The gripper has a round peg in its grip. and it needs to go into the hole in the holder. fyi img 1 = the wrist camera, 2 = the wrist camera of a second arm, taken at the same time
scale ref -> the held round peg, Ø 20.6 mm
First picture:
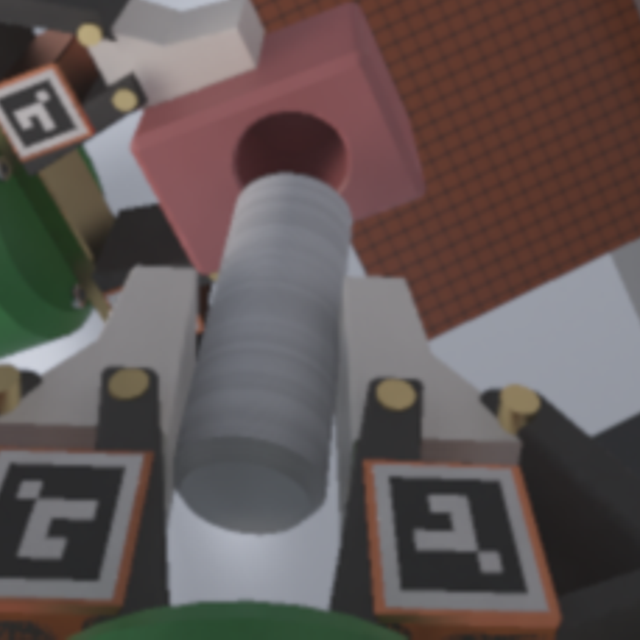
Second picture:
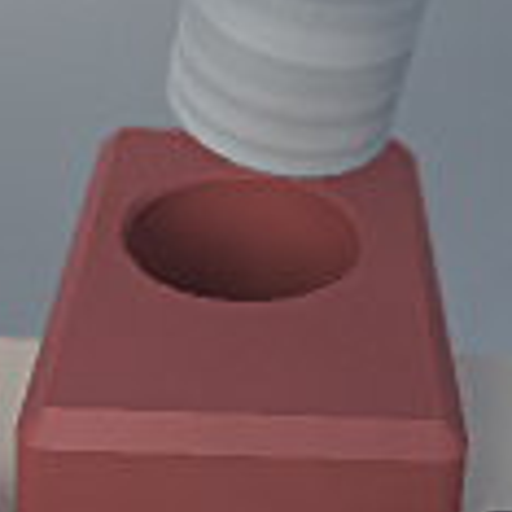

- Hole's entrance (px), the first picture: (291, 163)
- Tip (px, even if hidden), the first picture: (294, 209)
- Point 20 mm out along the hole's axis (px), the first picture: (289, 225)
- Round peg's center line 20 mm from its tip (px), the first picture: (278, 303)
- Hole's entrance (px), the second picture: (244, 229)
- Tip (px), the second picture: (276, 117)
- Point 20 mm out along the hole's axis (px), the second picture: (254, 31)
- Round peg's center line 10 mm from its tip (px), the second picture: (299, 27)
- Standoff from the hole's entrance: 12 mm
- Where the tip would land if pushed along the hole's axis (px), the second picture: (270, 232)
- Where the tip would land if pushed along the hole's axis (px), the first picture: (295, 174)

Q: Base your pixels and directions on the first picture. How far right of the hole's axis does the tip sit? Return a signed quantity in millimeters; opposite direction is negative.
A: 1

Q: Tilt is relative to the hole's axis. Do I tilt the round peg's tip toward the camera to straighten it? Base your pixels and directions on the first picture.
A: No.

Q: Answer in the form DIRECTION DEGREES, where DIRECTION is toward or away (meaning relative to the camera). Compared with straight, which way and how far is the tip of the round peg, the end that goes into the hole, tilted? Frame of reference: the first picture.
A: toward 12

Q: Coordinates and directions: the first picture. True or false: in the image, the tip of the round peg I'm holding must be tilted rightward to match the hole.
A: False

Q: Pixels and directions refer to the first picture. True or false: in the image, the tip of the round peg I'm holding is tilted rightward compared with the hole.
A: True

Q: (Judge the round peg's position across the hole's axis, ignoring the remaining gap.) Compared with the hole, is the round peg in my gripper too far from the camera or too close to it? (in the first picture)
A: It's too far from the camera.

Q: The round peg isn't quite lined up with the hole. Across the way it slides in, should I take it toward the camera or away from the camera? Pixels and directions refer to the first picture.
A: toward

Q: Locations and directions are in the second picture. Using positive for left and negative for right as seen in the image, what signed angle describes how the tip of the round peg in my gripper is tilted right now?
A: 8°
